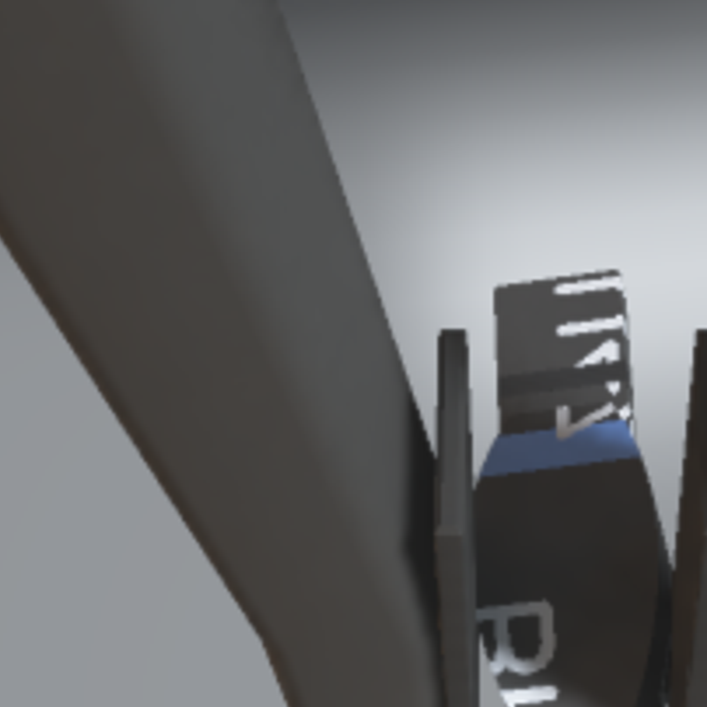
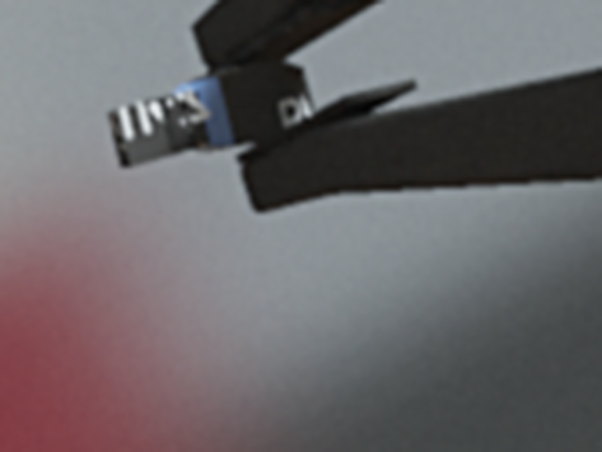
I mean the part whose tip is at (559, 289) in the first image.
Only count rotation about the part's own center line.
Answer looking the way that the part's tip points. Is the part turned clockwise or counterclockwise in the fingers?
counterclockwise
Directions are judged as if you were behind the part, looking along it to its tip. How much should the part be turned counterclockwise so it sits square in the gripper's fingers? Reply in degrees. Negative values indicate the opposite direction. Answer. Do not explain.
-10.3
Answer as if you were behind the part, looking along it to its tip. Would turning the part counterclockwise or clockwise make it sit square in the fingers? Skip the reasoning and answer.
clockwise
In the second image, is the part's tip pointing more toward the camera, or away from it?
toward
